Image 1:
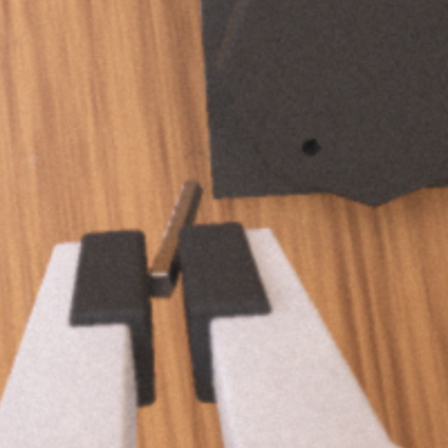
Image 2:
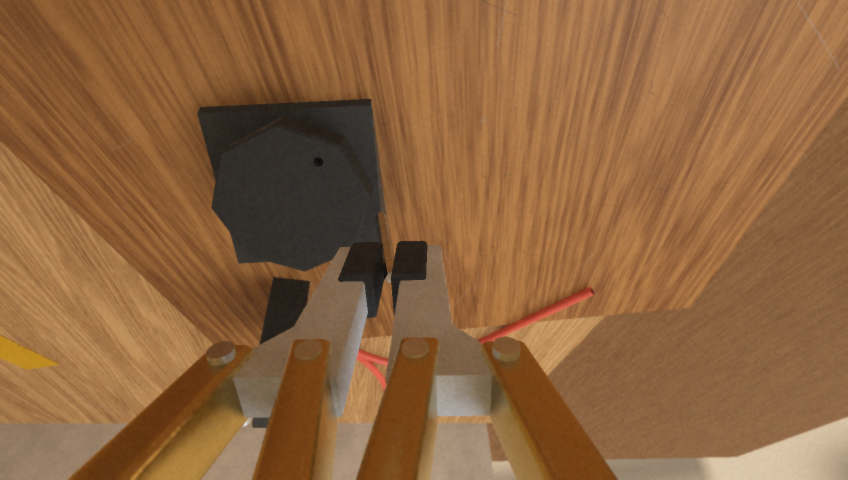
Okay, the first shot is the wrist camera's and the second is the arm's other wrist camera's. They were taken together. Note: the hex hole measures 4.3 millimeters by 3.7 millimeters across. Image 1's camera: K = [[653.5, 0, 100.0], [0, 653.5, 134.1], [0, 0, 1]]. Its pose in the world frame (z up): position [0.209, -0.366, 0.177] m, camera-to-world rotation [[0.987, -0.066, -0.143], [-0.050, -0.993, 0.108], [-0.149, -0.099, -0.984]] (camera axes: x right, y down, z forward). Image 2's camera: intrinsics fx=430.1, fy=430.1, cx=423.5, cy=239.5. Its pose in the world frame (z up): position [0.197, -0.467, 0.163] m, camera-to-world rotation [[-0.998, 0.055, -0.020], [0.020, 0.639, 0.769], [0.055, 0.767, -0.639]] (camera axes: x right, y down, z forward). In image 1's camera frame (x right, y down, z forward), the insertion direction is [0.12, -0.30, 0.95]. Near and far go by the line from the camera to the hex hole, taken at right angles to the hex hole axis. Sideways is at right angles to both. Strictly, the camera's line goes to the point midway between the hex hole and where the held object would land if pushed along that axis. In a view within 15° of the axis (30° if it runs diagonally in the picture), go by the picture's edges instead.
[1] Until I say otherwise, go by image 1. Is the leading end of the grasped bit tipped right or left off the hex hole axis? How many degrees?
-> right, 6°

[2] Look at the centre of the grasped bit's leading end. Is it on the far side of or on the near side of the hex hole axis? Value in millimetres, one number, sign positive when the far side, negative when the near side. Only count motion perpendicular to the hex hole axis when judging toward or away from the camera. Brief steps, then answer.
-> Image 1: leading end at (192, 189), hex hole at (310, 147)
Image 2: leading end at (380, 216), hex hole at (318, 161)
Let g be the gap along the axis, d the offset away from image 1's camera, and s the offset to the right in image 1
s ≈ -23.4 mm
In image 1 it looks -3.1 mm out along the axis: 0.36 g + 0.91 d + 0.2 s = -3.1
In image 2 it looks 4.7 mm out along the axis: 0.34 g - 0.58 d + 0.74 s = 4.7
Solving: g = 40.4 mm, d = -14.3 mm
So: -14.3

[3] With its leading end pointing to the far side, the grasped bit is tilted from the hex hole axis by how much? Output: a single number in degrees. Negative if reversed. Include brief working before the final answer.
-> Leading end at (192, 189)
30 mm back along its center line: (166, 268)
If it were straight, that would be at (196, 281)
The difference has a component of 19.1 px to the near side
At about 7.41 px/mm, that's 19.1 / 7.41 = 2.6 mm
Its back end leans asin(2.6 / 30) = 5° that way, so its leading end points to the far side
So: 5

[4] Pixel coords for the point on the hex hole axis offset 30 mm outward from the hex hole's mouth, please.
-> (342, 200)

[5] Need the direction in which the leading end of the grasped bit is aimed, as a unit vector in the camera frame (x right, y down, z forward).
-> [0.24, -0.25, 0.94]

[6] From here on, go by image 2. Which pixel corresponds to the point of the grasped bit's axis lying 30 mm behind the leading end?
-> (389, 267)

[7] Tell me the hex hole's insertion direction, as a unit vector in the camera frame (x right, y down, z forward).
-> [-0.04, -0.46, 0.89]

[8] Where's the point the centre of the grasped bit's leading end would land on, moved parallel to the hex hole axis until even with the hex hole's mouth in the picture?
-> (385, 176)

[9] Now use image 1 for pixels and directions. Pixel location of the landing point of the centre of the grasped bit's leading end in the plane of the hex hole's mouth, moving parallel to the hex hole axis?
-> (189, 122)
